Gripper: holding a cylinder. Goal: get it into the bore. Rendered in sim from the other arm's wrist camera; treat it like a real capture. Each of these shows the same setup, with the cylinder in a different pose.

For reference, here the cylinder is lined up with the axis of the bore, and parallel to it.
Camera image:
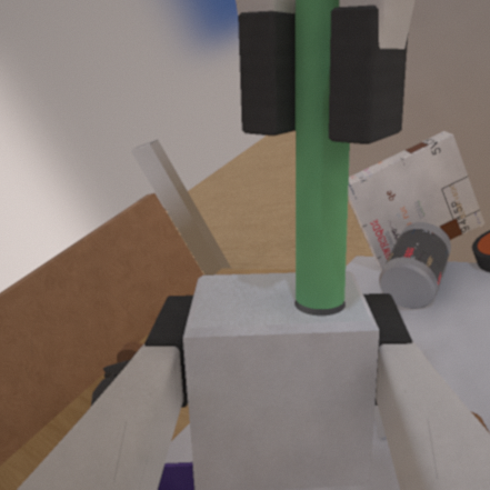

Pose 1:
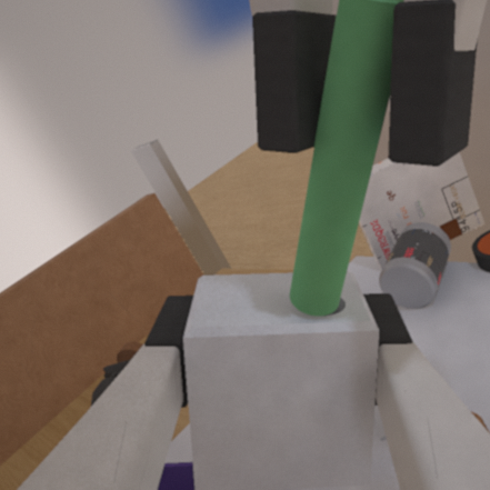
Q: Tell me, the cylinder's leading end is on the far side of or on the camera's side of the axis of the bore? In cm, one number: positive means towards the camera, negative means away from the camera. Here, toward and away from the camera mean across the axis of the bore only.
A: 0.20
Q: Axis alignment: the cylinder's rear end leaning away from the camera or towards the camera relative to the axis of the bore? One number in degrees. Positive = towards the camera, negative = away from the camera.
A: 16
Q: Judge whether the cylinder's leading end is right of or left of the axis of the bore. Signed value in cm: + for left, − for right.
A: 0.11
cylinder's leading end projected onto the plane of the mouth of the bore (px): (314, 308)
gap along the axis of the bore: 0.22 cm

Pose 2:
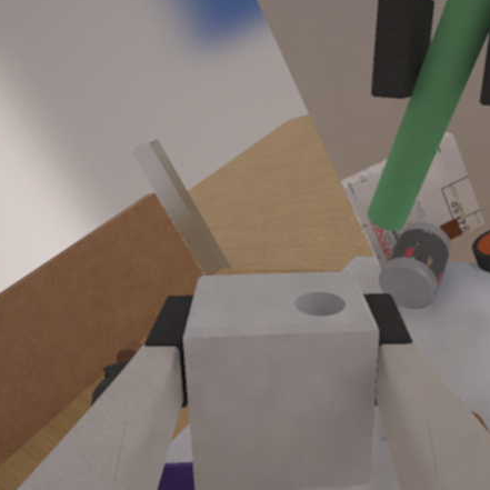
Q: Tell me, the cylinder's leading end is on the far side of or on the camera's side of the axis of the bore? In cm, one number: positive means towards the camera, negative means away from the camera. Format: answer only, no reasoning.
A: -2.91
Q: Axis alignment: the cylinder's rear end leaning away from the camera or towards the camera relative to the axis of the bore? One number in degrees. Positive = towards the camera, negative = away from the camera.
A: 16
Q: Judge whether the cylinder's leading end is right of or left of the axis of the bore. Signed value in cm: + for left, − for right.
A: -1.27
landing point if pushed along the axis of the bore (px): (384, 249)
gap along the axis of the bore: 0.75 cm

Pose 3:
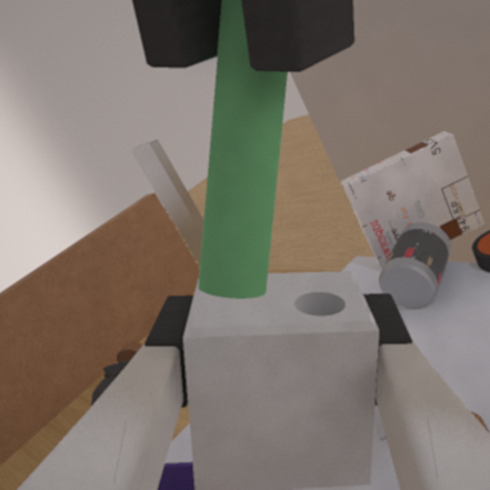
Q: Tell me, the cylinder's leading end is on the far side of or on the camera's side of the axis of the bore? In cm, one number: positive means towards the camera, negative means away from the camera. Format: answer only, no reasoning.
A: 2.25
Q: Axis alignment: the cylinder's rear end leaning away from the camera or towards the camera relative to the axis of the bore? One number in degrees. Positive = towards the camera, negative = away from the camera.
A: -12
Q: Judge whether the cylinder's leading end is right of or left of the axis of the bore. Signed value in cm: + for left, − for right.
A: 1.35
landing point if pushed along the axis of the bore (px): (236, 379)
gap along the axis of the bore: 1.40 cm

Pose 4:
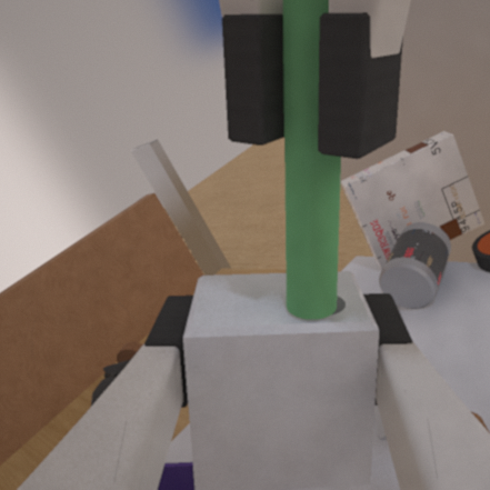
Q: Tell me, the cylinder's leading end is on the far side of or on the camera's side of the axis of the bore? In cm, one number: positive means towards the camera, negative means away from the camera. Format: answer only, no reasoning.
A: 0.24
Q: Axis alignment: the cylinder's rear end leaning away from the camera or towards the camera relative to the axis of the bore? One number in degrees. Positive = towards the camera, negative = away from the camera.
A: 4
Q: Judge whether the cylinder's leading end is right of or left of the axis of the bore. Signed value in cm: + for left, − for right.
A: 0.16
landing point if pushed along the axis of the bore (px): (311, 309)
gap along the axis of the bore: 0.08 cm

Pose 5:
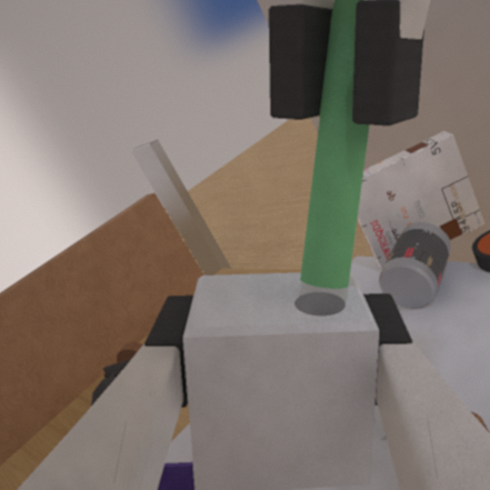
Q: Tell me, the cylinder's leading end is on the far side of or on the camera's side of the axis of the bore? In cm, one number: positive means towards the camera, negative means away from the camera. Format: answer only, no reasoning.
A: -0.15
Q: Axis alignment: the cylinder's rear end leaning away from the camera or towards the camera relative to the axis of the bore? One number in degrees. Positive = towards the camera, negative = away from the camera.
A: -12
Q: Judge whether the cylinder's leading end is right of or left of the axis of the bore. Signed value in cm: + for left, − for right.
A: -0.07
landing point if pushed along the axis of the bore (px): (323, 299)
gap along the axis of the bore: 0.36 cm
